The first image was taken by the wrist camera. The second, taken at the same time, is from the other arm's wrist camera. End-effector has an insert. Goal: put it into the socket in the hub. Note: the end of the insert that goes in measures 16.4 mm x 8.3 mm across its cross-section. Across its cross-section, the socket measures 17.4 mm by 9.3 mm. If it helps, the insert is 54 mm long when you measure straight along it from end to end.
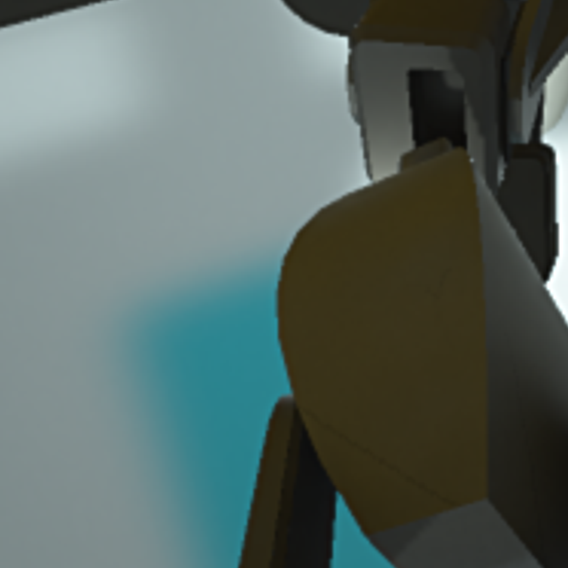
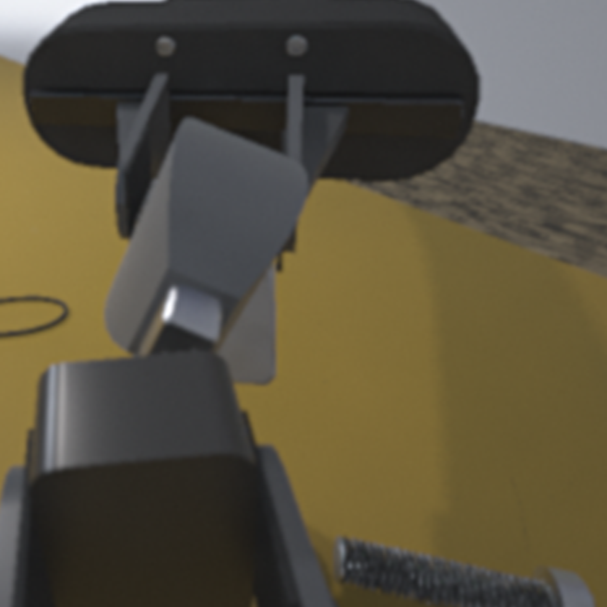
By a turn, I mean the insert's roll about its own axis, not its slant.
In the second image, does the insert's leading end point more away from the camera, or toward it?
Toward
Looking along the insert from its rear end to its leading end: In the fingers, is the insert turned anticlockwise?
Yes
